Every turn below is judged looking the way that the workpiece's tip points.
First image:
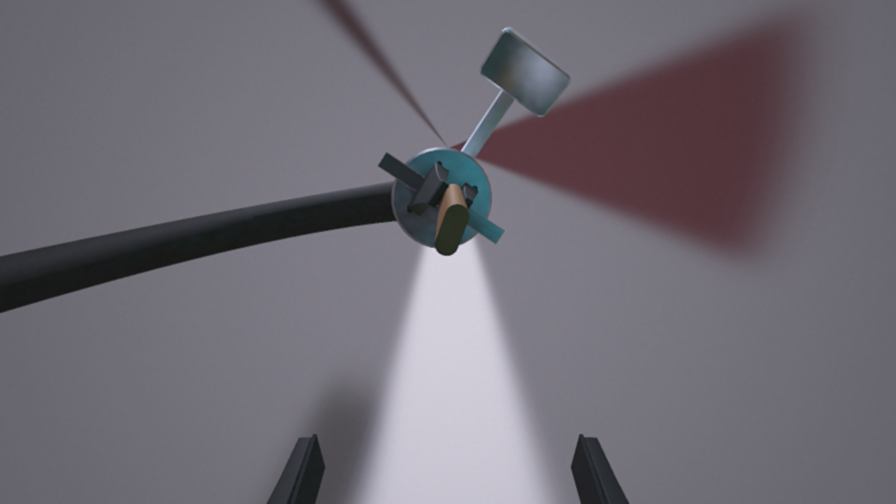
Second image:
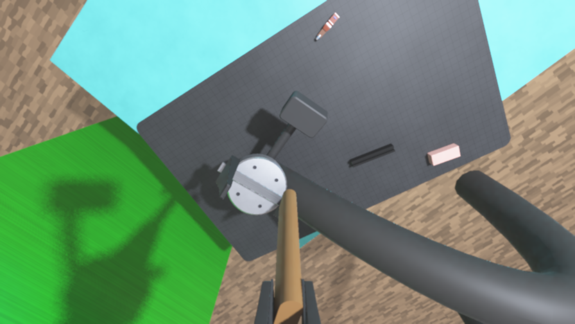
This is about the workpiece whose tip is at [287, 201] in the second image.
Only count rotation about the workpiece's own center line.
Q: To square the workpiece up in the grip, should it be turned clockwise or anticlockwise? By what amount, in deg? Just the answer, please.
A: 14 deg anticlockwise
